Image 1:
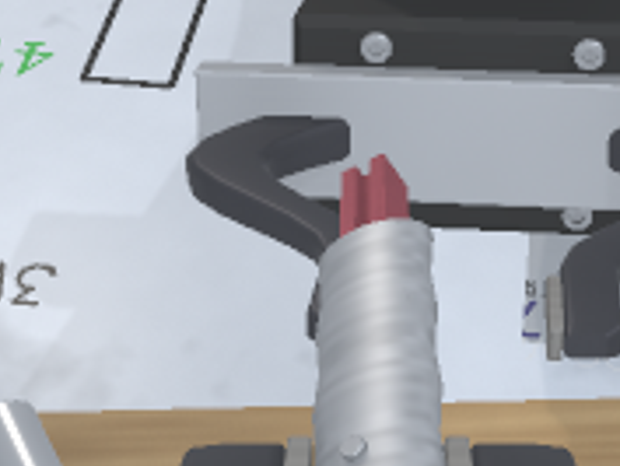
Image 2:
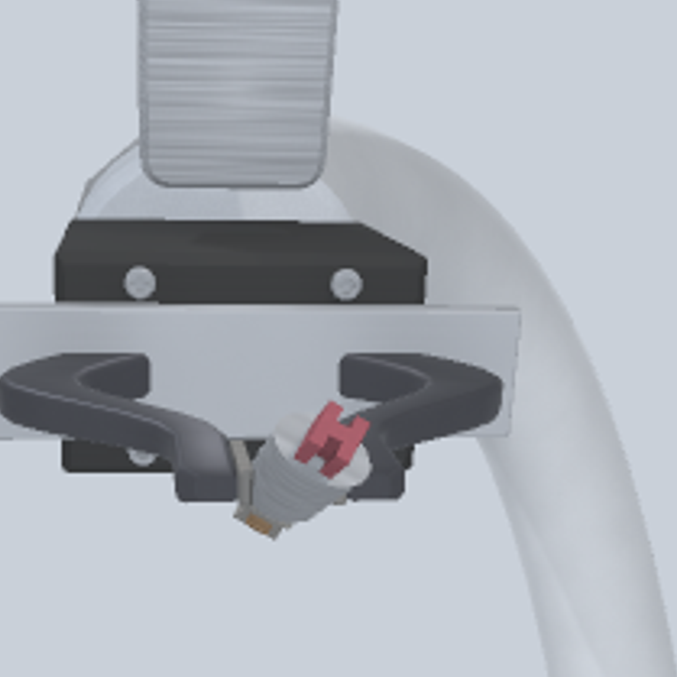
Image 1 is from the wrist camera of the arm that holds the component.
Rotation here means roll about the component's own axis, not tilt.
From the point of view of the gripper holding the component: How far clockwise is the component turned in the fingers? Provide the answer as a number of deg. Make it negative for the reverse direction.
-29.8
